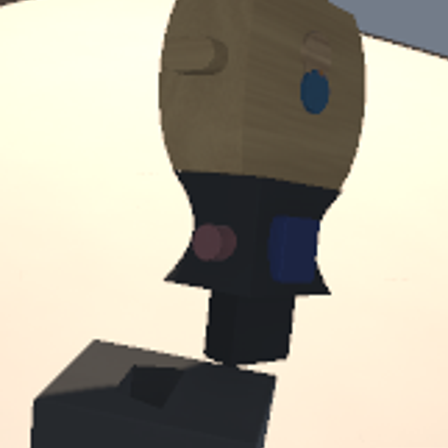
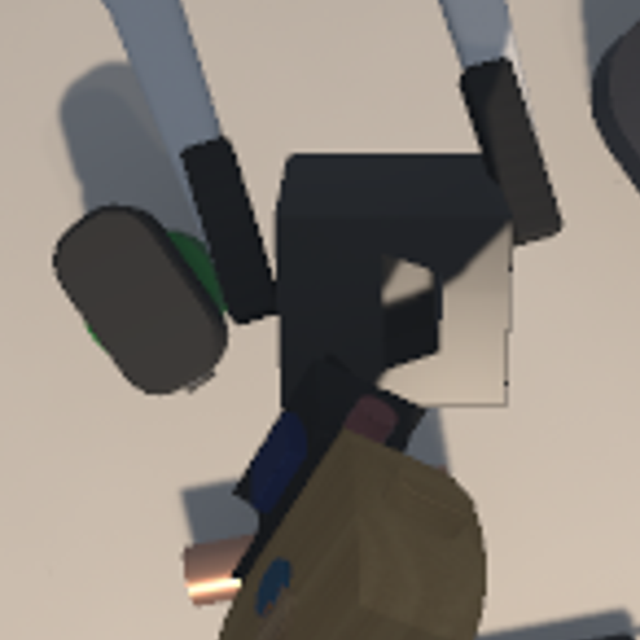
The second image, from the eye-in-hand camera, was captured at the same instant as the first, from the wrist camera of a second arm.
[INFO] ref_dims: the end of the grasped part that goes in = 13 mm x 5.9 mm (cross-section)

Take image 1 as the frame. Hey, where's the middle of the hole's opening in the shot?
[149, 382]
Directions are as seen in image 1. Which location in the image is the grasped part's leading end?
[241, 359]
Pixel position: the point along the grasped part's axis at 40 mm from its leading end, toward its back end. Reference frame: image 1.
[273, 46]
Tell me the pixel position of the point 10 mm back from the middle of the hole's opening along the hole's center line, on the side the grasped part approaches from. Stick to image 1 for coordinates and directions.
[159, 303]
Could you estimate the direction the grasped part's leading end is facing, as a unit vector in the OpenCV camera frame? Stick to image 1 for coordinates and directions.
[-0.09, 0.97, 0.21]
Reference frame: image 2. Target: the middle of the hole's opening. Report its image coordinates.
[412, 313]
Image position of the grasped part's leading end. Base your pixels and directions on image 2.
[324, 404]
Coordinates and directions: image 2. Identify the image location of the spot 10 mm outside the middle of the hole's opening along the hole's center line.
[416, 346]
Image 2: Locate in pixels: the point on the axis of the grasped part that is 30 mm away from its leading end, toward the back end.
[337, 581]
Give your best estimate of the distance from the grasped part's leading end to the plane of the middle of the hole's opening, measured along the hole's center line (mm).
1.6 mm
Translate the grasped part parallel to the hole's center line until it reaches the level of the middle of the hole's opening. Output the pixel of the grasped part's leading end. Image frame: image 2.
[324, 398]
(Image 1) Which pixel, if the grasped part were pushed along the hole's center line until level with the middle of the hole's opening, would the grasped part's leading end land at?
[239, 370]
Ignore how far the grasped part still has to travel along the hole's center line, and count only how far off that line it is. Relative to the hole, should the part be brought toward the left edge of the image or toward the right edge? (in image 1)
It should be brought toward the left edge.
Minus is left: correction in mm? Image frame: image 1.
-10.9 mm
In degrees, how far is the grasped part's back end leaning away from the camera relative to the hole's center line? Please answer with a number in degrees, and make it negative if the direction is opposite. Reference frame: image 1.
10
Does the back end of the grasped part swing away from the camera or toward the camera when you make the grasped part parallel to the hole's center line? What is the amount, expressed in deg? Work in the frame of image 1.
toward, 10°
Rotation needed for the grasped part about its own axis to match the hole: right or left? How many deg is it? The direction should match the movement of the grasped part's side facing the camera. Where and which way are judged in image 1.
right, 29°
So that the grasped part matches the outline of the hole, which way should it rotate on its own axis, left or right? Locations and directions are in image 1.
right
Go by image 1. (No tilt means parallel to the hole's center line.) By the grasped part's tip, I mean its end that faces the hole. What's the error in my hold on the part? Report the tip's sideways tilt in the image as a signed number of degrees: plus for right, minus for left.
2°
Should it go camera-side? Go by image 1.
Yes.
